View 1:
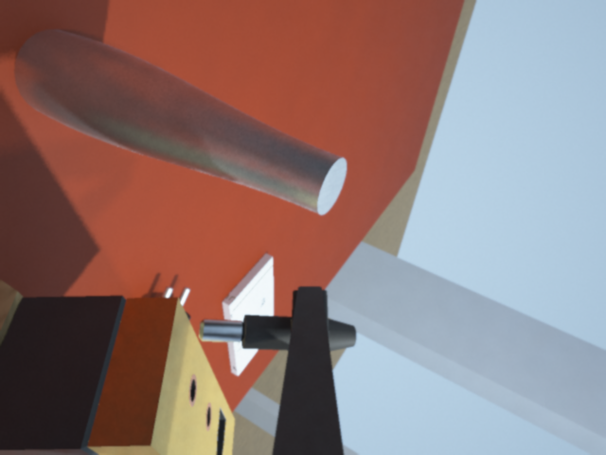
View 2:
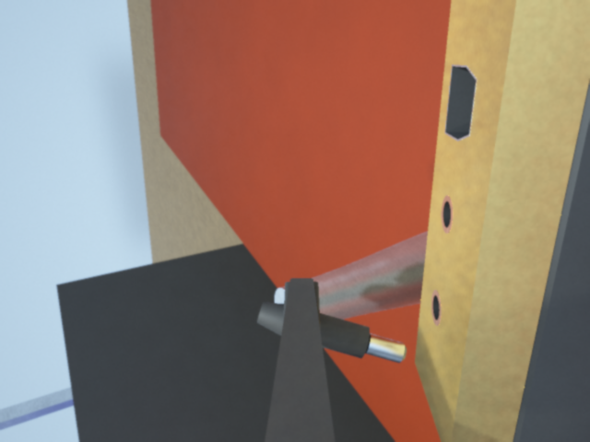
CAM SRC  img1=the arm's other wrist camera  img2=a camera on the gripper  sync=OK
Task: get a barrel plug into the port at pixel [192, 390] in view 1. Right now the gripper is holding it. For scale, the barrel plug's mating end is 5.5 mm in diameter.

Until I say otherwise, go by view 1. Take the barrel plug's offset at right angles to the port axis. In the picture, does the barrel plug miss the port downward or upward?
It misses upward in the picture.
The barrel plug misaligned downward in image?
No
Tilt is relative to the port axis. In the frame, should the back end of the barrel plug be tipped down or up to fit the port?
up
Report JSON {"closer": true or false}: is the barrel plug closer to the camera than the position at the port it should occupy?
{"closer": true}
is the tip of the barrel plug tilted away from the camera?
no
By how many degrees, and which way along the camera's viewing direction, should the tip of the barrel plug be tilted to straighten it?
16° away from the camera
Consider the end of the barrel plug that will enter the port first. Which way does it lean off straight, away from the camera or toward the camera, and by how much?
Toward the camera, 16°
